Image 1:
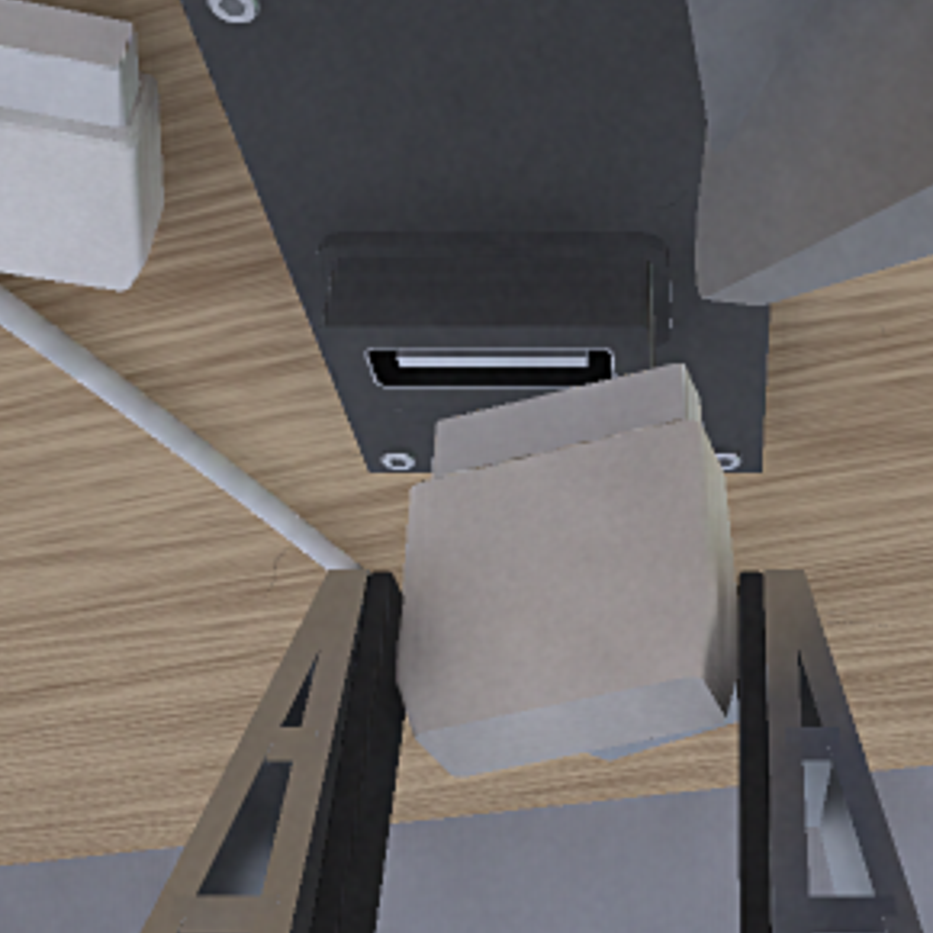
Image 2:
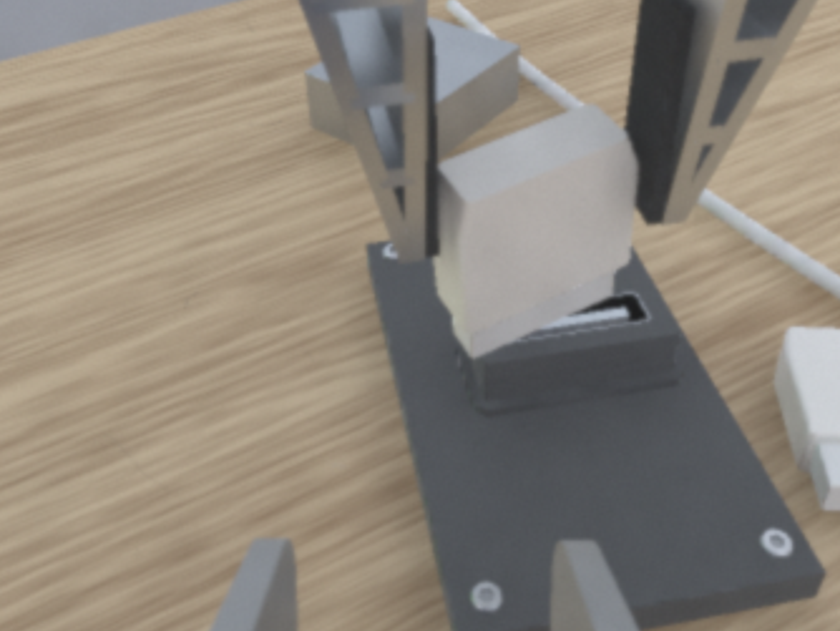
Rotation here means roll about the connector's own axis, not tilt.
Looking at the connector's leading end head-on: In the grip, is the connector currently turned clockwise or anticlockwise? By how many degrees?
clockwise, 15°
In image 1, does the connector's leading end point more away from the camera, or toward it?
away
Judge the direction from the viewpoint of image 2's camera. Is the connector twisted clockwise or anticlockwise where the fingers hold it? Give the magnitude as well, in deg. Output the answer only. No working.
anticlockwise, 15°
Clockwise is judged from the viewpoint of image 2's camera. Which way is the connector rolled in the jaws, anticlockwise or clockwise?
anticlockwise
